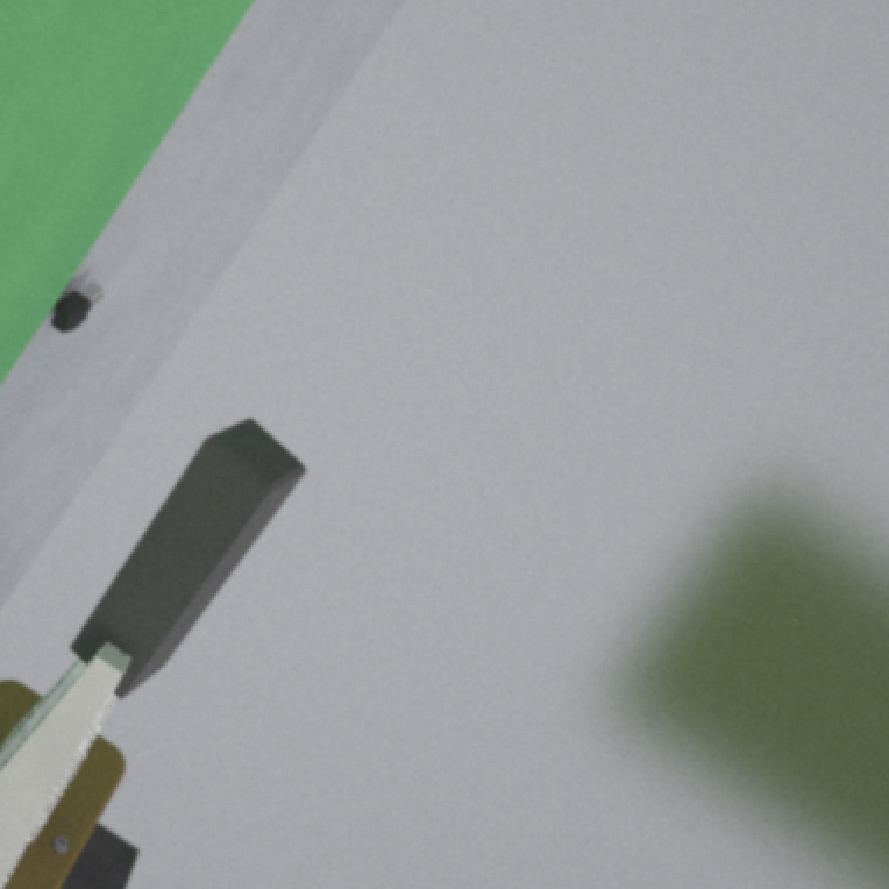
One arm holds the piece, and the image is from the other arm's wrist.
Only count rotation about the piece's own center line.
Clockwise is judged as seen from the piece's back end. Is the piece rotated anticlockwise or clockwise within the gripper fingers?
anticlockwise

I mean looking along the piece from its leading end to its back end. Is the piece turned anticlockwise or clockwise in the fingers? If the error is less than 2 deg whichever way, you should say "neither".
clockwise

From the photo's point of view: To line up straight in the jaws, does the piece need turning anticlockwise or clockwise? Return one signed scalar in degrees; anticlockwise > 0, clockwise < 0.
16

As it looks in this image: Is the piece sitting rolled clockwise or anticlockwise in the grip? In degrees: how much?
clockwise, 16 deg
